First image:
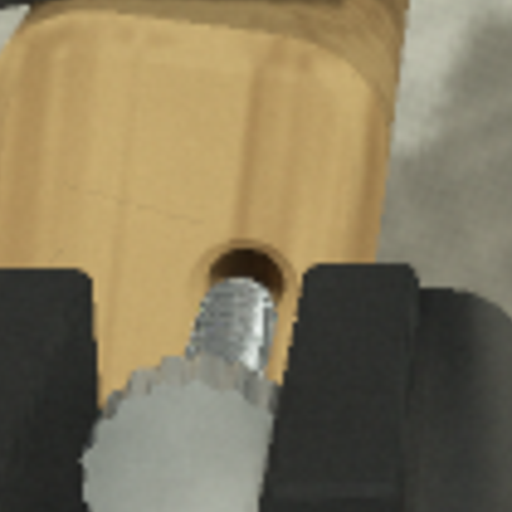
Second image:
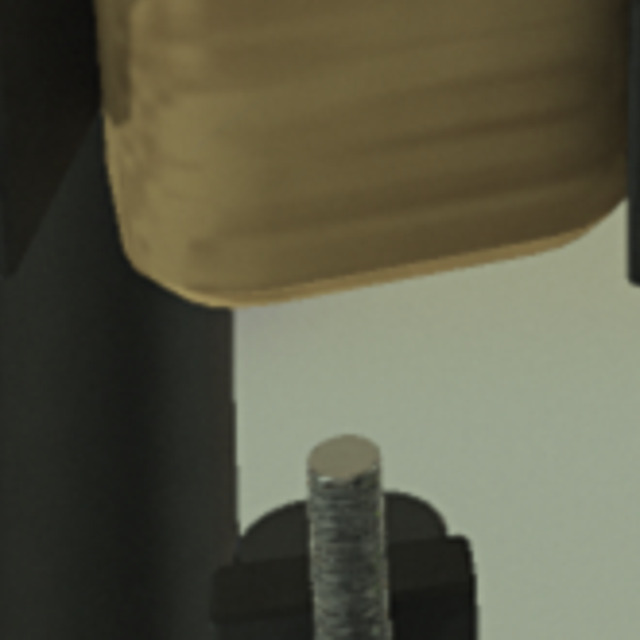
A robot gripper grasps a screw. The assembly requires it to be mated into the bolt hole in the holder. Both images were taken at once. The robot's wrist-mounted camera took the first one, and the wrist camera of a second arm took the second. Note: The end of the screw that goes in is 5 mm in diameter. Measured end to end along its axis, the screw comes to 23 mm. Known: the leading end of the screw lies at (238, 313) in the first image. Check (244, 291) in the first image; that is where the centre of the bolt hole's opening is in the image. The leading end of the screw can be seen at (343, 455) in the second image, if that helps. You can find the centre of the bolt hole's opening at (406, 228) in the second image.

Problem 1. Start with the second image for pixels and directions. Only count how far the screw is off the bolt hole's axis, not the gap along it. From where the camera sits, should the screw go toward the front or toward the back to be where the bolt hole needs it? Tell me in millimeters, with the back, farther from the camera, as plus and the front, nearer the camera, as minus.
+1.6 mm
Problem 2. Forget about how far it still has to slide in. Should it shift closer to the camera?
No
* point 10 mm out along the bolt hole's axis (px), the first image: (228, 351)
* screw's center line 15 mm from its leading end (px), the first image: (209, 419)
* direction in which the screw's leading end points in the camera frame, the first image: [-0.01, -0.28, 0.96]
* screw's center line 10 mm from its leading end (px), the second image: (350, 587)
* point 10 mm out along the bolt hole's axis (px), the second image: (412, 365)
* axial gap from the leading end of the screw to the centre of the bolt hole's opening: 15.1 mm
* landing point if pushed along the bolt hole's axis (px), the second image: (333, 246)
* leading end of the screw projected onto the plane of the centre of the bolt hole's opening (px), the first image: (261, 225)
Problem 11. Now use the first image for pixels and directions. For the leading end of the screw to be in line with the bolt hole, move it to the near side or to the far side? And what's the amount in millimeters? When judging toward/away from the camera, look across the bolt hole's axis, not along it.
5.0 mm to the far side
